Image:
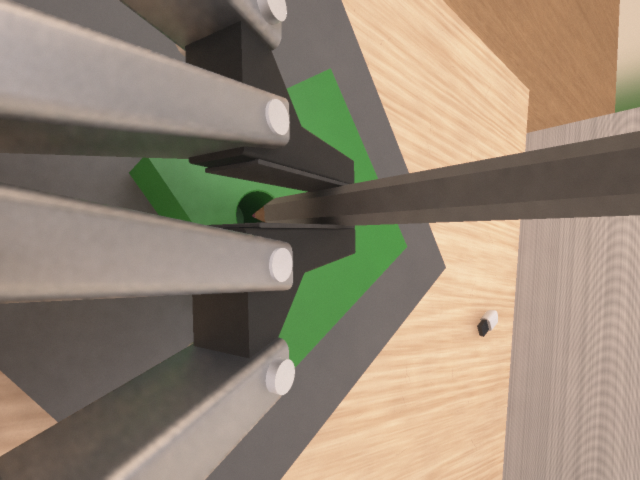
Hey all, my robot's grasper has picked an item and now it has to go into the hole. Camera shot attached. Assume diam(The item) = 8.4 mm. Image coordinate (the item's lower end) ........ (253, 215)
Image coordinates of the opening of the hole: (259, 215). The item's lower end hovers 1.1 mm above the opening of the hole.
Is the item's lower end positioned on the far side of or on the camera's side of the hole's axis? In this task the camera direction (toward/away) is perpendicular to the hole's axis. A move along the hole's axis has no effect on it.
Camera's side
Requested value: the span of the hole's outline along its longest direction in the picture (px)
49
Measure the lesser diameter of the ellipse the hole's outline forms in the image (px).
44
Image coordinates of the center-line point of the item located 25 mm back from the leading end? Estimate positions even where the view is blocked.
(298, 210)
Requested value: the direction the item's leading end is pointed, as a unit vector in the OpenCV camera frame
[-0.61, -0.01, 0.80]
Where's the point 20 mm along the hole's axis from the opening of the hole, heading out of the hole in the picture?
(294, 211)
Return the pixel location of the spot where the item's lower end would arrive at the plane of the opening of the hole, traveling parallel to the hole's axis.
(252, 215)
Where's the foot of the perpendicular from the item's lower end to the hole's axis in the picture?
(261, 215)
